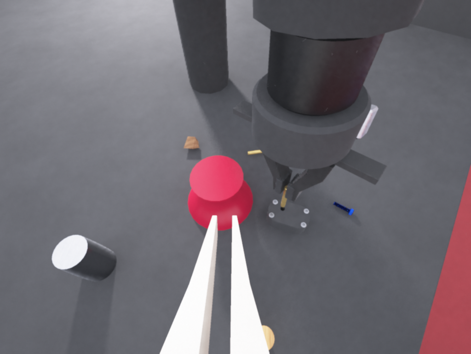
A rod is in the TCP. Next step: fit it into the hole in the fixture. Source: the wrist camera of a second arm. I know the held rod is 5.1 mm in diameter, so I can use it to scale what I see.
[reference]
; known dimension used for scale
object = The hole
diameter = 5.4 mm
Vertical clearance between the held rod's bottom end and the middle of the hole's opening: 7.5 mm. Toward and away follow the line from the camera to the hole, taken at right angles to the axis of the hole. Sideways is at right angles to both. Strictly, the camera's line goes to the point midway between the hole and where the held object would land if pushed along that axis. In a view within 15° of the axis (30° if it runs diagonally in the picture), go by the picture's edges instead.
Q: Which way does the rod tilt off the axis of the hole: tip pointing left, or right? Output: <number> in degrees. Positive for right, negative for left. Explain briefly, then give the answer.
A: Tip at [282, 205]
10 mm back along its center line: [283, 201]
If it were straight, that would be at [284, 201]
The difference has a component of 0.4 px left
At about 0.94 px/mm, that's 0.4 / 0.94 = 0.4 mm
Its upper end leans asin(0.4 / 10) = 2° that way, so its tip points right
Answer: 2
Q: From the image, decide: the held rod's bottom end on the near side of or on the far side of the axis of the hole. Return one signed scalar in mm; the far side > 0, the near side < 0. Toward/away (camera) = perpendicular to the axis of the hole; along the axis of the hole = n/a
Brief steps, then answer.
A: Tip at [282, 205], hole at [282, 208]
Gap along the axis ≈ 7.5 mm
Pushed straight in, it lands at [281, 208]
Its miss has a component of 0.1 px to the far side
Scale that way ≈ 0.77 px/mm
Offset = 0.1 / 0.77 = 0.1 mm
Answer: 0.1
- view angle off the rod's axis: 28°
